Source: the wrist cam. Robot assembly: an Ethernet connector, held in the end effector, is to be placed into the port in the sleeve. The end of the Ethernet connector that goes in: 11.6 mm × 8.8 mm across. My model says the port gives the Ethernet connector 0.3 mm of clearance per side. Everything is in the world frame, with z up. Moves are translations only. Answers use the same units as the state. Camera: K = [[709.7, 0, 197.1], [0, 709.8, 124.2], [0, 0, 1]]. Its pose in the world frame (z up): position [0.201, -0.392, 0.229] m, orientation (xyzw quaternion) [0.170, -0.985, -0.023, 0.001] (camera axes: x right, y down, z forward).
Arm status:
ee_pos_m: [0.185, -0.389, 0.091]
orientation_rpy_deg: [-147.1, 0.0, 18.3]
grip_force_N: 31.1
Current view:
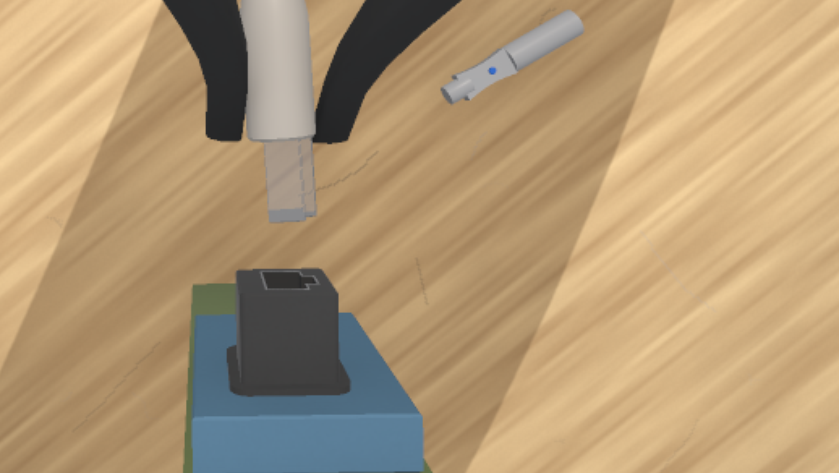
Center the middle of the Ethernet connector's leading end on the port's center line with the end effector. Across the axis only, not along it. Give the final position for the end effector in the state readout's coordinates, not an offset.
[0.186, -0.389, 0.093]
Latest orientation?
[-147.1, 0.0, 18.3]
